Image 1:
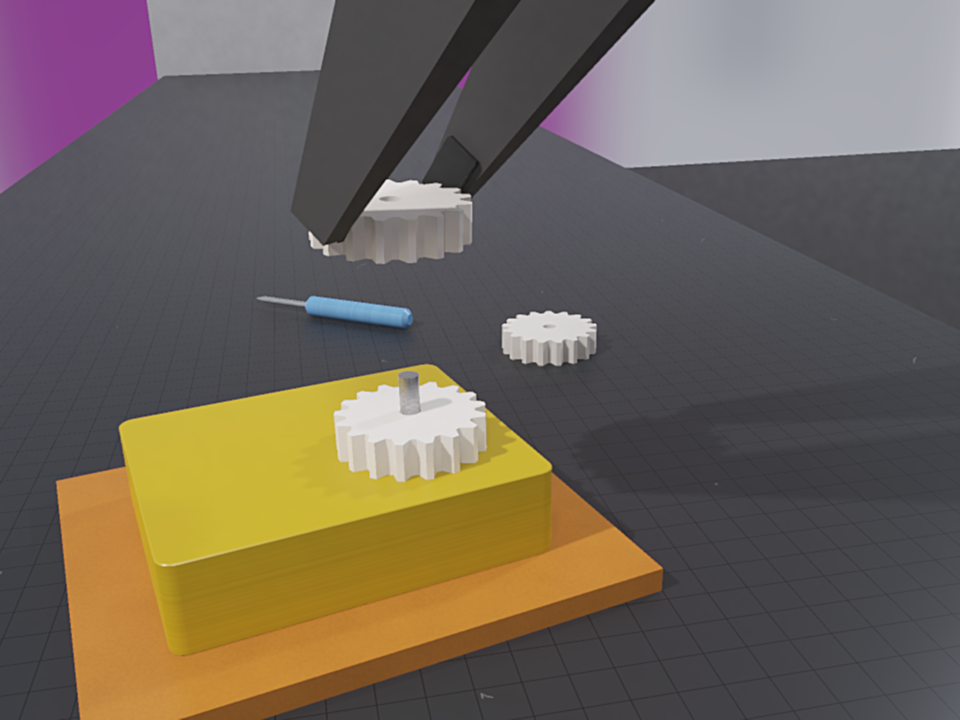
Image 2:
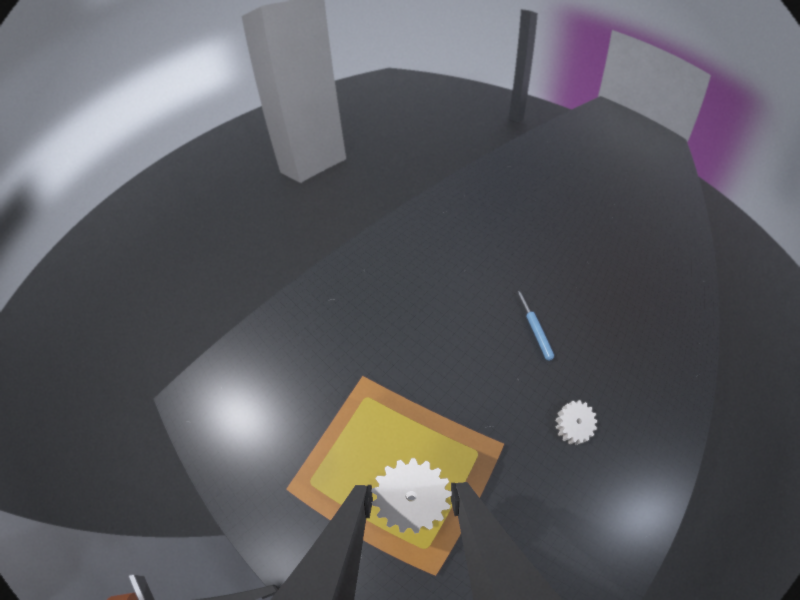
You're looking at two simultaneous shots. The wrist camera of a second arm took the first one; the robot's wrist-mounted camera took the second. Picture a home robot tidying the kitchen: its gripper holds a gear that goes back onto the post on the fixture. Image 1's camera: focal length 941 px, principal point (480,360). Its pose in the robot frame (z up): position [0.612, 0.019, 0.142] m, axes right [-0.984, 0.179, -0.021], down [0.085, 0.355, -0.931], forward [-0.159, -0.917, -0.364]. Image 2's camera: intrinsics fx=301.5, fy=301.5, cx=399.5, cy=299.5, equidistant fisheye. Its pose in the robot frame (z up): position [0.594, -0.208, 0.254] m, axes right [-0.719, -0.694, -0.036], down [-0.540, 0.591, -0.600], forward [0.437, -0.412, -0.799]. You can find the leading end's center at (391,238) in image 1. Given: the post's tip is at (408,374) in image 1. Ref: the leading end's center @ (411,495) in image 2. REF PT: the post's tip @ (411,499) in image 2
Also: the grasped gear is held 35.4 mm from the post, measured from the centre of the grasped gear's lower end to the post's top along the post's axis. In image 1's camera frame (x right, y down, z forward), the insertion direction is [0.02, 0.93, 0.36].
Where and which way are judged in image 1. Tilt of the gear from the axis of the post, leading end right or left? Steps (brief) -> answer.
Leading end at (391,238)
10 mm back along its center line: (390,198)
If it were straight, that would be at (388,198)
The difference has a component of 1.5 px right
At about 4.16 px/mm, that's 1.5 / 4.16 = 0.4 mm
Its back end leans asin(0.4 / 10) = 2° that way, so its leading end points left
Final answer: left

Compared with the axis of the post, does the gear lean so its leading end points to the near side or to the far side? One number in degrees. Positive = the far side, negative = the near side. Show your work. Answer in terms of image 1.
If it were straight, the gear would be seen about 76° from end-on
It's seen about 74° from end-on
Its back end leans 76 - 74 = 2° to the near side, so its leading end points to the far side
Final answer: 2

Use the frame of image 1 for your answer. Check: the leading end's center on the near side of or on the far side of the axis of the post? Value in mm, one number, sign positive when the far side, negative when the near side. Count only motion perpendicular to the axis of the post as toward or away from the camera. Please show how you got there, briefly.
Leading end at (391,238), post at (408,374)
Gap along the axis ≈ 35.4 mm
Pushed straight on, it lands at (398,372)
Its miss has a component of 3.1 px to the far side
Scale that way ≈ 1.45 px/mm
Offset = 3.1 / 1.45 = 2.1 mm
Final answer: 2.1

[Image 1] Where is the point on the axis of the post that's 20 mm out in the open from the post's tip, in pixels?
(404,300)

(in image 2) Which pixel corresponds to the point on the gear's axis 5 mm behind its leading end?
(411,495)

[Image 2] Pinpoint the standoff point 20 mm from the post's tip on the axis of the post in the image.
(411,500)

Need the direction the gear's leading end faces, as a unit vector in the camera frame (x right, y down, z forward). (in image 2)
[0.05, 0.55, 0.83]

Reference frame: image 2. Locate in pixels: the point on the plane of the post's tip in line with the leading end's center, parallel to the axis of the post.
(411,494)

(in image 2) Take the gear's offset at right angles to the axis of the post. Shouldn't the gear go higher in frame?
No

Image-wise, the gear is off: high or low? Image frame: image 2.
High
